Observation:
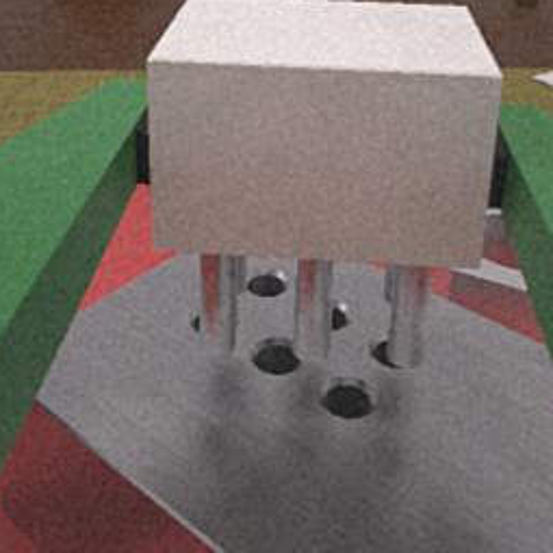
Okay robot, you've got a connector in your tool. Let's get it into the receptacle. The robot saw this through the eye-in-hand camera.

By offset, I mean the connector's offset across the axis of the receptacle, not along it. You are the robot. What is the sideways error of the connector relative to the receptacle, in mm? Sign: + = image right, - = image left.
+1.3 mm
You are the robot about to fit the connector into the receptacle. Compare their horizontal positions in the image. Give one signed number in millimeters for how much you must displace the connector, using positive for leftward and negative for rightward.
+1.3 mm
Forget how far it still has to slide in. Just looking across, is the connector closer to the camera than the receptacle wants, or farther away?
closer
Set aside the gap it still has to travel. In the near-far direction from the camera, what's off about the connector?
It's too near the camera.
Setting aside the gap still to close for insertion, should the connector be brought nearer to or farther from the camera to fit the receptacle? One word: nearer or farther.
farther
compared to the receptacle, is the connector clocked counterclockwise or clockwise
counterclockwise
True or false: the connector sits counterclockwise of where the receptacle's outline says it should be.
True.
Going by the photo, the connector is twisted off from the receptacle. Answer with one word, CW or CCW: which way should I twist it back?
CW
